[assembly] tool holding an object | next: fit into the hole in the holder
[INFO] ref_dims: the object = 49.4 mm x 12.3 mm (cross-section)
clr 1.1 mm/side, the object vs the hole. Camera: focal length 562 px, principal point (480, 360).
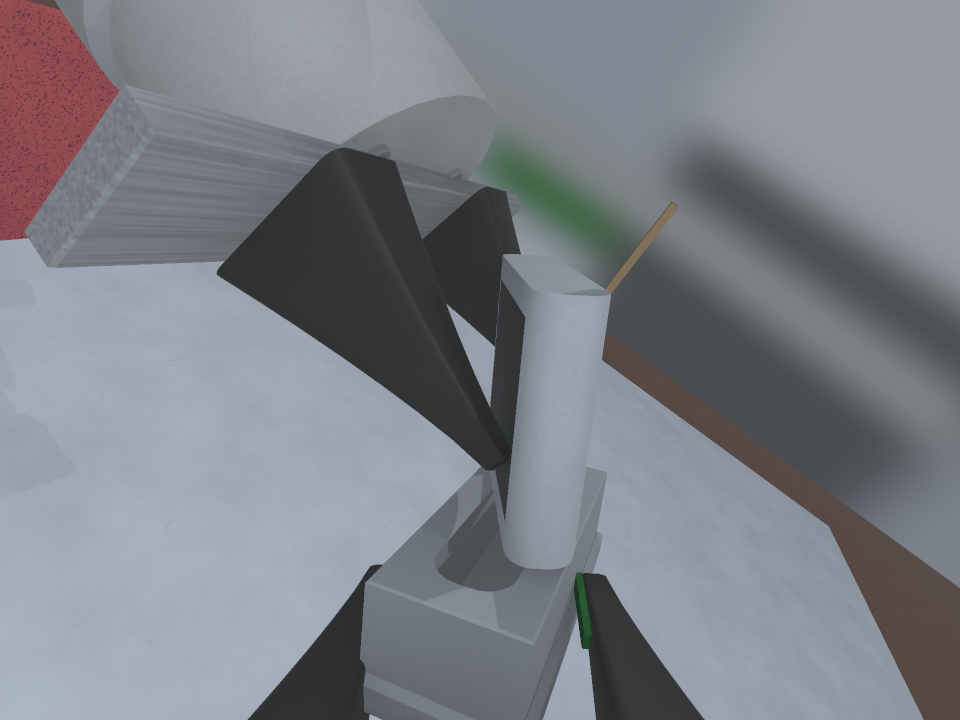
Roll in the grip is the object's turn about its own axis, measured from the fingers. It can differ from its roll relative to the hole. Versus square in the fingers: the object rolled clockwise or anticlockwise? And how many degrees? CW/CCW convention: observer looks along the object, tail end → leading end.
anticlockwise, 25 degrees

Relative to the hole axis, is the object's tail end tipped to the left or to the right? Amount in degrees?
left, 2 degrees

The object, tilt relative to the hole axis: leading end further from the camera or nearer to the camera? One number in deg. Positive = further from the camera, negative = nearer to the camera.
3

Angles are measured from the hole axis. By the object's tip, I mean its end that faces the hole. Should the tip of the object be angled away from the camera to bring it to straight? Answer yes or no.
no

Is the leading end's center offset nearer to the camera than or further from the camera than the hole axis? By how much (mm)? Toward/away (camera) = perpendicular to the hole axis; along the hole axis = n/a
further, 5.4 mm

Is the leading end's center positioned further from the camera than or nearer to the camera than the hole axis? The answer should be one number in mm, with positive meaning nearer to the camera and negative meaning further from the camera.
-5.4

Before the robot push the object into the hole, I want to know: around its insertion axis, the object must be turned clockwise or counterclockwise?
Clockwise

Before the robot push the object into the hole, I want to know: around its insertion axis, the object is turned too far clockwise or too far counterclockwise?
Too far counterclockwise
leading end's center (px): (522, 492)
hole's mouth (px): (513, 513)
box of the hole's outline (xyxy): [435, 464, 569, 591]
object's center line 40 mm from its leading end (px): (543, 303)
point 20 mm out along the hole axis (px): (526, 420)
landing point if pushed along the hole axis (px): (521, 502)
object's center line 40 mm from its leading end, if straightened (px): (549, 302)
